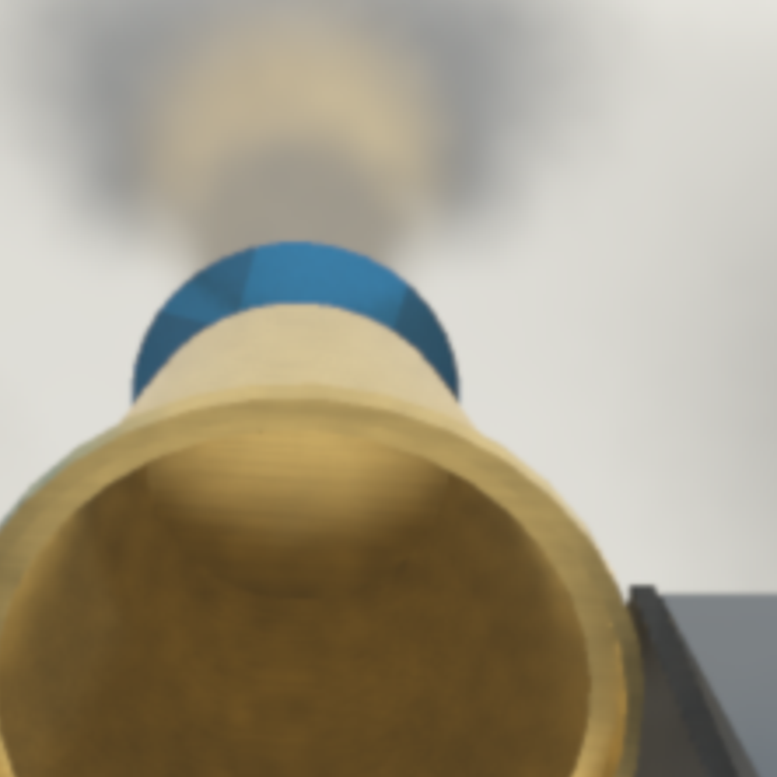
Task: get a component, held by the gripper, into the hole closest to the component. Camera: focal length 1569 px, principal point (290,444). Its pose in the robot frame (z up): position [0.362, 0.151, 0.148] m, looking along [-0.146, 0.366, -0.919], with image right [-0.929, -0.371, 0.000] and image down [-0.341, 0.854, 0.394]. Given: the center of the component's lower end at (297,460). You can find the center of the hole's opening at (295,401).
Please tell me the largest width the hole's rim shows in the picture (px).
330 px
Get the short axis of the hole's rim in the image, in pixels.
305 px
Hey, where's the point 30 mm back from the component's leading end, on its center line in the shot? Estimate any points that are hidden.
(292,674)
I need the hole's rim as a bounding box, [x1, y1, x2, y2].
[131, 242, 460, 548]
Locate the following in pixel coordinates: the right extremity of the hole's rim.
(460,400)
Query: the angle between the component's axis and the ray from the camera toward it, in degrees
23°
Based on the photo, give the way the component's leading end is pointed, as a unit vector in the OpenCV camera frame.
[0.01, -0.39, 0.92]
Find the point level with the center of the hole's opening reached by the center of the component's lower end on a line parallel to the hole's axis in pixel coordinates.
(296,331)
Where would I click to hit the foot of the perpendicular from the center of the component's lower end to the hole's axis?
(296,543)
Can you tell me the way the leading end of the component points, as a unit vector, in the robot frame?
[-0.01, 0.00, -1.00]
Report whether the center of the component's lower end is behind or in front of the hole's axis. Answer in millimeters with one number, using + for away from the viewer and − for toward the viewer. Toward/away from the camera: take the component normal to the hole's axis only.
-7
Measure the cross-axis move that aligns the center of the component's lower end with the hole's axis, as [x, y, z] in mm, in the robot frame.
[-2.5, 6.3, 0.0]
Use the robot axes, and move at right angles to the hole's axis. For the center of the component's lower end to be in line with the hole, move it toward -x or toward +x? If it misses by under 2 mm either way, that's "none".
-x
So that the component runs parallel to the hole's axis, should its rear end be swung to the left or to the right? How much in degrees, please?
Right, 1°
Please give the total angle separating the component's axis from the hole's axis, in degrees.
1°
